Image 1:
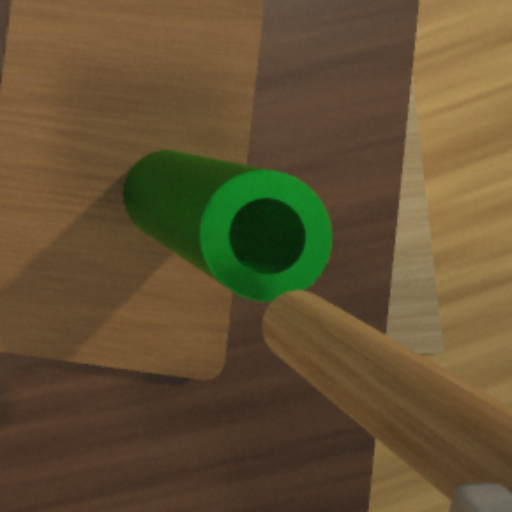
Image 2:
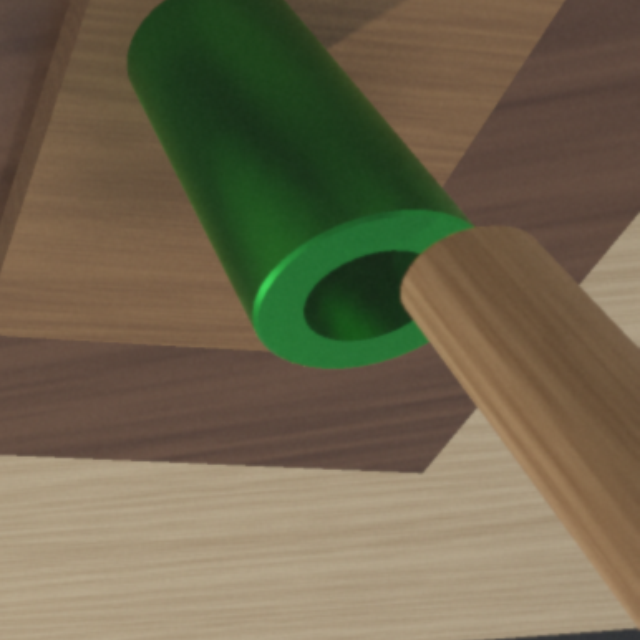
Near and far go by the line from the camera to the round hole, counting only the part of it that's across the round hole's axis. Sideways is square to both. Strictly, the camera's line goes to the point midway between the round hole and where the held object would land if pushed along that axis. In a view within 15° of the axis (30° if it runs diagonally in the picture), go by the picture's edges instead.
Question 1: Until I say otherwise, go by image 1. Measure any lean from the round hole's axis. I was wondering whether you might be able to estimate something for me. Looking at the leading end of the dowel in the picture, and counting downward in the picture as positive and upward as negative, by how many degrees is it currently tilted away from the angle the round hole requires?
-2°

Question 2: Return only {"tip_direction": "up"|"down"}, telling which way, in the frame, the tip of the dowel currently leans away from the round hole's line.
{"tip_direction": "up"}

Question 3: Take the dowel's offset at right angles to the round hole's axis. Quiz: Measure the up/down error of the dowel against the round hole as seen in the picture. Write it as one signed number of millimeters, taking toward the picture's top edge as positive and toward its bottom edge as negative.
-11 mm

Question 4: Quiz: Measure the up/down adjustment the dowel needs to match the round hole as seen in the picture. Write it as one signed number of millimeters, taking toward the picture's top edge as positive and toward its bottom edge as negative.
+11 mm

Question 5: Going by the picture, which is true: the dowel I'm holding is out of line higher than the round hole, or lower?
lower
